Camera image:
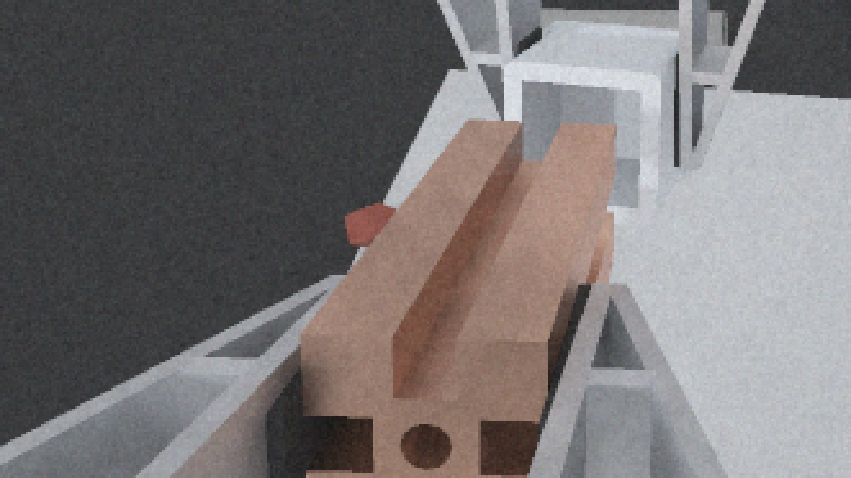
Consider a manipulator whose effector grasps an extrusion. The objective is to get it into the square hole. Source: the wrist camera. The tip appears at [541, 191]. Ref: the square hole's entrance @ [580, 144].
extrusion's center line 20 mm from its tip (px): [508, 265]
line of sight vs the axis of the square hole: 28°
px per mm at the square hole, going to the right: 5.9
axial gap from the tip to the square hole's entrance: 25.2 mm

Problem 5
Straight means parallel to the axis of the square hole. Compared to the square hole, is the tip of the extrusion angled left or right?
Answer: Left.

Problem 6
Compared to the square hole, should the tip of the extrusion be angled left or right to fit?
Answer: Right.

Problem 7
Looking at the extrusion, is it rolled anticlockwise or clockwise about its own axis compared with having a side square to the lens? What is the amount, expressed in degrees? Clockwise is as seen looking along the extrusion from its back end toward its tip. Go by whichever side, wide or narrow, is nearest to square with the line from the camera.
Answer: 22° anticlockwise

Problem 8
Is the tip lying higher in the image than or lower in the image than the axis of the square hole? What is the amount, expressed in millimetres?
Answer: 2.9 mm higher

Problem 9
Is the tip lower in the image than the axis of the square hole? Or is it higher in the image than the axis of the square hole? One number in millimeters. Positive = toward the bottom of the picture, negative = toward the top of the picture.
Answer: -2.9

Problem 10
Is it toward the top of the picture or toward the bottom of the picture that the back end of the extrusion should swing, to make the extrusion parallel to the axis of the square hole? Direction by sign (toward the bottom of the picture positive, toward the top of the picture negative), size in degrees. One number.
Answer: -1

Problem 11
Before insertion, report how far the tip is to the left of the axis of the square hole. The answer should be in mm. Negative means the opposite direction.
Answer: -2.9

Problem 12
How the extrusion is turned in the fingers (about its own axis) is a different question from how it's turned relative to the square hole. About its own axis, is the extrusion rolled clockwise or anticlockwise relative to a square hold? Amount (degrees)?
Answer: 0°
